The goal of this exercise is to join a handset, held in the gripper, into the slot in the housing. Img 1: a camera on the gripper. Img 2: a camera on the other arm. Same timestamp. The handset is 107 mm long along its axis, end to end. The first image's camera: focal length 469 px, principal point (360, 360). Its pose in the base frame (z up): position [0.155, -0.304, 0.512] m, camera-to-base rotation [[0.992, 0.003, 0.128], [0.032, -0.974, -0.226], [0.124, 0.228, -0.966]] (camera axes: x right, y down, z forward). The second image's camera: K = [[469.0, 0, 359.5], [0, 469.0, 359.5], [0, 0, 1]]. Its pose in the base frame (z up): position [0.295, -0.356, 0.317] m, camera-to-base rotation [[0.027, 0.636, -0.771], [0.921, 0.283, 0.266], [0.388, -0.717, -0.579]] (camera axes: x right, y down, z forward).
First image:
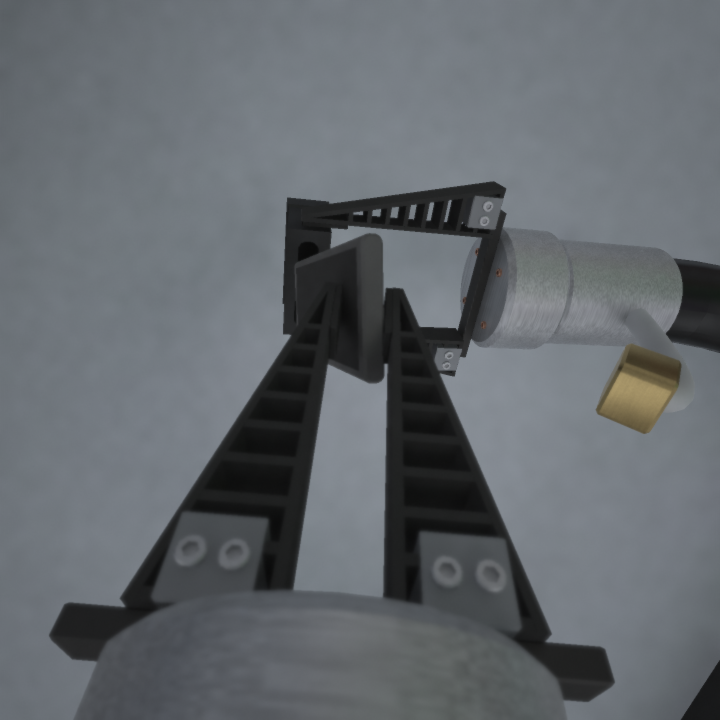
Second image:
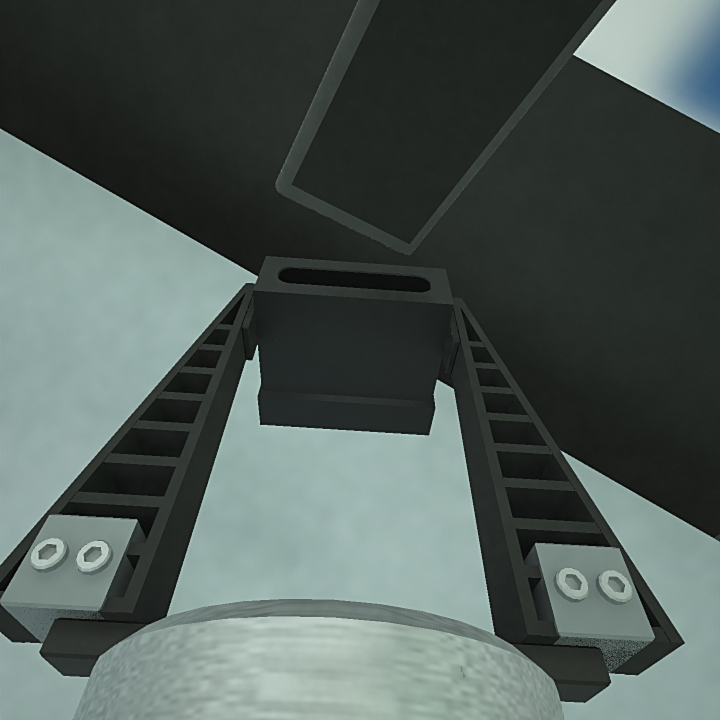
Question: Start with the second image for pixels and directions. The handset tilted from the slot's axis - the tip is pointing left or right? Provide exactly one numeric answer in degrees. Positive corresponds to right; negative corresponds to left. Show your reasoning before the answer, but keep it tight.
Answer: Tip at (346, 221)
50 mm back along its center line: (445, 63)
If it were straight, that would be at (356, 21)
The difference has a component of 90.6 px right
At about 4.2 px/mm, that's 90.6 / 4.2 = 21.6 mm
Its rear end leans asin(21.6 / 50) = 26° that way, so its tip points left
Final answer: -26

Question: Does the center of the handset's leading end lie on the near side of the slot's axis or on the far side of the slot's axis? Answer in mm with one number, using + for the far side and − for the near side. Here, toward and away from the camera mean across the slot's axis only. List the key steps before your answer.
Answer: The second image: tip at (346, 221), slot at (355, 278)
The first image: tip at (302, 307), slot at (305, 286)
Let g be the gap along the axis, d the offset away from the second image's camera, and s the offset to the right in the second image
s ≈ -3.9 mm
In the second image it looks 17.3 mm out along the axis: 0.87 g + 0.49 d + 0.01 s = 17.3
In the first image it looks -2.1 mm across the axis (right is positive): -1.0 d + 0.07 s = -2.1
Solving: g = 18.9 mm, d = 1.8 mm
Final answer: 1.8

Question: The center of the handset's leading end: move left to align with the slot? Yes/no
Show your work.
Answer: Tip at (346, 221), slot at (355, 278)
Gap along the axis ≈ 18.9 mm
Pushed straight in, it lands at (343, 275)
Its miss has a component of 11.7 px left
Scale that way ≈ 3.01 px/mm
Offset = 11.7 / 3.01 = 3.9 mm
Final answer: No

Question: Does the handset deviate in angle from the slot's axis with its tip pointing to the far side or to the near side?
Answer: Far side

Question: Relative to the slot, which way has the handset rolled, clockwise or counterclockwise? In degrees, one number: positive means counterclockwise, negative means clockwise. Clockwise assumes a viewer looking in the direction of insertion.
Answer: 3

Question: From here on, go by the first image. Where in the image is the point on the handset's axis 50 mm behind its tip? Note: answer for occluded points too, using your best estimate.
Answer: (327, 308)

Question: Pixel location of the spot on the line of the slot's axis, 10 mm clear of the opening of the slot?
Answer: (306, 293)

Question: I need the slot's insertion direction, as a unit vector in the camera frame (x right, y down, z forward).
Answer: [-0.11, -0.53, 0.84]

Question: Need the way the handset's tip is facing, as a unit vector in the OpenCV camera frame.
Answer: [-0.32, -0.11, 0.94]

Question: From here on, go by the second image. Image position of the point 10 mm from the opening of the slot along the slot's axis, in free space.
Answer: (356, 251)

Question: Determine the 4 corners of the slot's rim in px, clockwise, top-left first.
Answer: (281, 265), (428, 276), (431, 292), (276, 281)

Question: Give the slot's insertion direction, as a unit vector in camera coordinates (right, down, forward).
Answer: [-0.07, 0.77, 0.63]

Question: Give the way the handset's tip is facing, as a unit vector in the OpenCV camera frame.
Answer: [-0.49, 0.54, 0.69]

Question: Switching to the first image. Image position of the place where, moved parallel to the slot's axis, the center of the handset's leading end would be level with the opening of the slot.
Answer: (302, 292)

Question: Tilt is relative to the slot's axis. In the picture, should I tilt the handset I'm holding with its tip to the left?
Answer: No

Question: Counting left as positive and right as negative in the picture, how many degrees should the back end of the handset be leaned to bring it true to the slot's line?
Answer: 12°

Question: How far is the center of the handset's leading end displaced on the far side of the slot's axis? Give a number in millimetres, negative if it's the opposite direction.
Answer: 3.8

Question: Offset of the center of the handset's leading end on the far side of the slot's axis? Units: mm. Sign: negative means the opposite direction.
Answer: 3.8
